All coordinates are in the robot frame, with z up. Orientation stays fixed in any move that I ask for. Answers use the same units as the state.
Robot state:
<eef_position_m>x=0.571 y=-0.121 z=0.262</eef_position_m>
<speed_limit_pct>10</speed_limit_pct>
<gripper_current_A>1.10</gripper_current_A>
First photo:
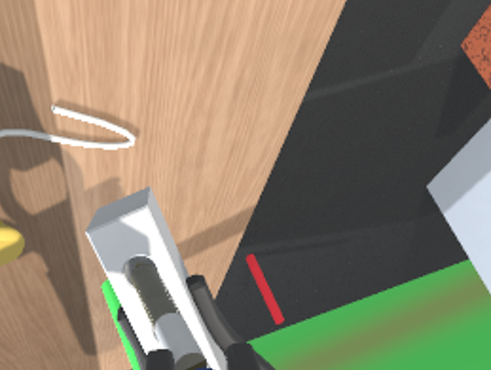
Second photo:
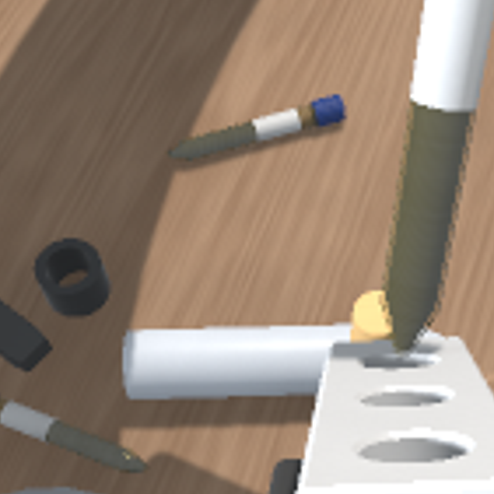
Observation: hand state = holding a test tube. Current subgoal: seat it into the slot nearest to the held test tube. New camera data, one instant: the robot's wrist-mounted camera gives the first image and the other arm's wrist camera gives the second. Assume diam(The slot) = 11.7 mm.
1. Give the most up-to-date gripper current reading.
1.10 A
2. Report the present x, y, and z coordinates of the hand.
x=0.571 y=-0.121 z=0.262
